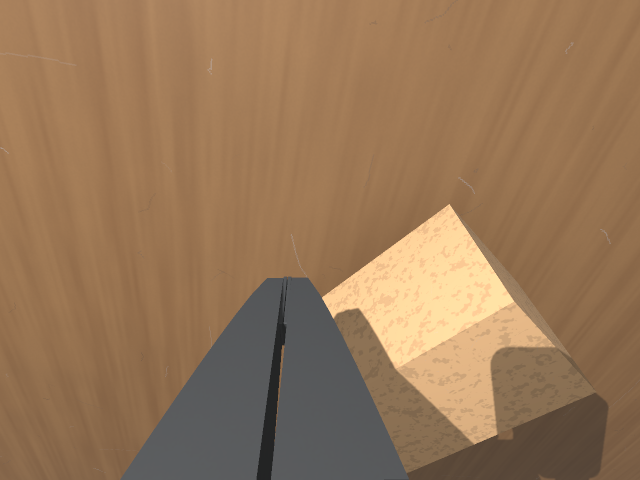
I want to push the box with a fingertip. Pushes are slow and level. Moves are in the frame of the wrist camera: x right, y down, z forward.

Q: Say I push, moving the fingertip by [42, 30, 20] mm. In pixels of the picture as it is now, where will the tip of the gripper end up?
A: [409, 361]

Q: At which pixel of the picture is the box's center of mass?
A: [422, 343]

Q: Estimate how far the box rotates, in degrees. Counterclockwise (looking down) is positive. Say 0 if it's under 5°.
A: 0

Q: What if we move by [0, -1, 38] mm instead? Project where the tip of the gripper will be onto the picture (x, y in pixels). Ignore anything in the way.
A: [296, 273]

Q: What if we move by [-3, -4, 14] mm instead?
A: [284, 271]

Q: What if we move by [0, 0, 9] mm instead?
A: [290, 283]
